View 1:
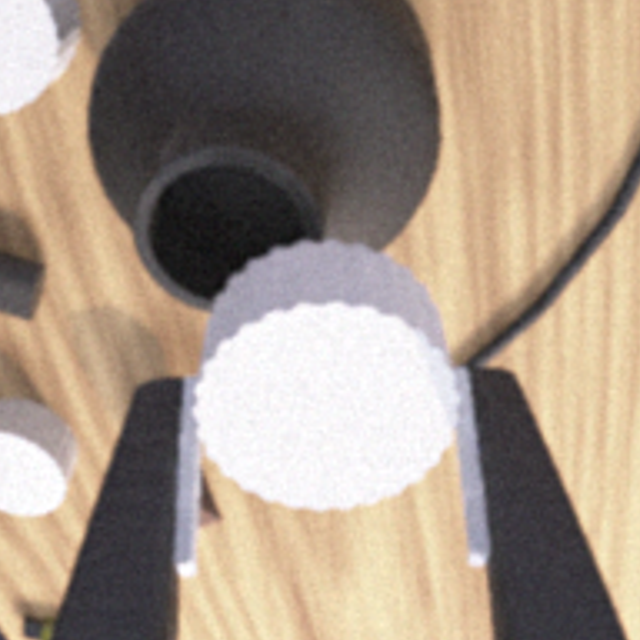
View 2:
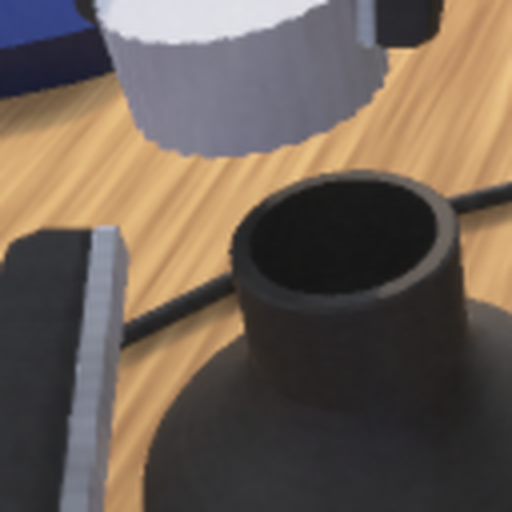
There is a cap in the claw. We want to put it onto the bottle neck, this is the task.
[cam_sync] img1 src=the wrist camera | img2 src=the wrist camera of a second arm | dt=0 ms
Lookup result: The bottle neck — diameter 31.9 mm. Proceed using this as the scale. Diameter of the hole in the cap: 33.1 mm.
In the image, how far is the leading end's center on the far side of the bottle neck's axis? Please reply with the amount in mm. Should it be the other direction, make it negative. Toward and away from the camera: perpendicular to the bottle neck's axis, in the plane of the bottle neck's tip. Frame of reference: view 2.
18.6
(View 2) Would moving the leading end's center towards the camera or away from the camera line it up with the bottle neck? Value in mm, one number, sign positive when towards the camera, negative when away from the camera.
18.6
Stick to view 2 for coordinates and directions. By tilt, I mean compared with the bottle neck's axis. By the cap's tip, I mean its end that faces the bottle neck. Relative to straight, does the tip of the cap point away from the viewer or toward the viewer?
toward
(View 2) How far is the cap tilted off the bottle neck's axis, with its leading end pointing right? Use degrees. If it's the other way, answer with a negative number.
4.5
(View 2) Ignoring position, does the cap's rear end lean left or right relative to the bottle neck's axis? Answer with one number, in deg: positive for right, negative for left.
-4.5
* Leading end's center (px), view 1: [324, 346]
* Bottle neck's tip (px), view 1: [225, 237]
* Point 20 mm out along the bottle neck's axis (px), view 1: [203, 305]
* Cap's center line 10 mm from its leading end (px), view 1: [326, 385]
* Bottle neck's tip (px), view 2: [343, 234]
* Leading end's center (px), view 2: [261, 84]
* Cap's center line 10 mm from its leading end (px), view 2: [244, 20]
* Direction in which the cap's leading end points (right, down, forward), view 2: [0.15, 0.78, 0.61]
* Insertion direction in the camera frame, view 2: [0.07, 0.77, 0.63]
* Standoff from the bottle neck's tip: 14.2 mm
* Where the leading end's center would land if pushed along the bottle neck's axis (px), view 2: [277, 168]
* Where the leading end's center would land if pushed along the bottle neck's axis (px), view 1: [330, 296]
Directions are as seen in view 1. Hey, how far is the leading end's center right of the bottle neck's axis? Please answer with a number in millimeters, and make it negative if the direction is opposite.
18.9
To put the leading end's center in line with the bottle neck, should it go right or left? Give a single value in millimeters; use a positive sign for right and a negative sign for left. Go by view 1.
-18.9
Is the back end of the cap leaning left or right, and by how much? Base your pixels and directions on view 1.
Right, 4.3°
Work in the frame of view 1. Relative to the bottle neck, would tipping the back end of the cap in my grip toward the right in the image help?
No
